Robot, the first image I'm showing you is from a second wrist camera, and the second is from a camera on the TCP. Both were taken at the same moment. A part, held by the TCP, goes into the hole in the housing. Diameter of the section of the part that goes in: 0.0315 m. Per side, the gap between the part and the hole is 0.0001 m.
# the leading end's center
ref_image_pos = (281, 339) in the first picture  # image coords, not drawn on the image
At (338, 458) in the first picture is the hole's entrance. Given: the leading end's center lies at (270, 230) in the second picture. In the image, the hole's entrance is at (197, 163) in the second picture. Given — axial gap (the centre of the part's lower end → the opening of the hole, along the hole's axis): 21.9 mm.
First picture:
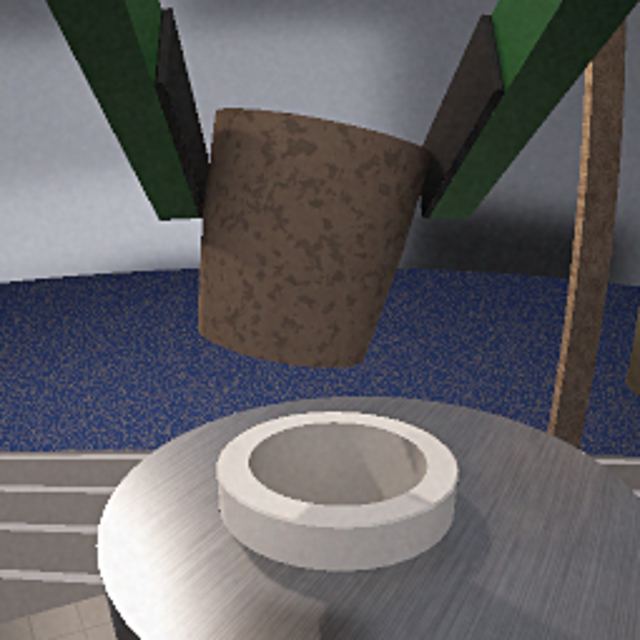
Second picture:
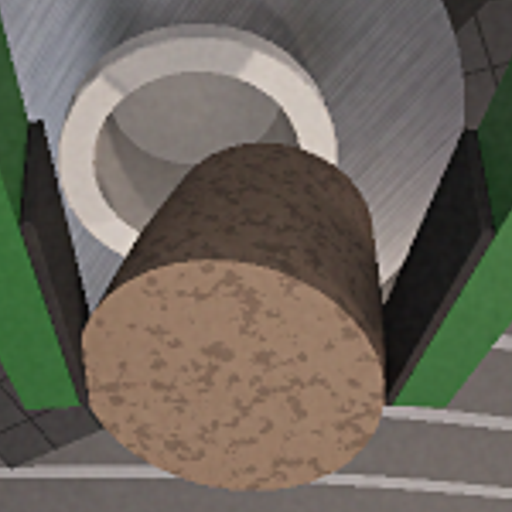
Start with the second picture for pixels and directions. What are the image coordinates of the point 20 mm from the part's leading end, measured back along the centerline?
(248, 311)
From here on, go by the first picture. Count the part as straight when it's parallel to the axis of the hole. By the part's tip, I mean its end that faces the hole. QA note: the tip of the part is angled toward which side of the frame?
Left
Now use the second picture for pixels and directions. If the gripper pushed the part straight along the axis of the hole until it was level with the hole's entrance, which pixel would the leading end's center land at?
(259, 166)
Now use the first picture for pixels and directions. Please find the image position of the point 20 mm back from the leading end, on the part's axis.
(305, 219)
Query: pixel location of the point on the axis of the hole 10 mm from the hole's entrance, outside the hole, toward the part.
(339, 406)
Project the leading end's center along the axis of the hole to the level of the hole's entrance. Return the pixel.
(284, 458)
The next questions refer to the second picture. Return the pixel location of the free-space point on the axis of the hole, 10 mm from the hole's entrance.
(197, 189)
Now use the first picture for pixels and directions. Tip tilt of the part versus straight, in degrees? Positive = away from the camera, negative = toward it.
-3°
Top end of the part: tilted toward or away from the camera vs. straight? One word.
away
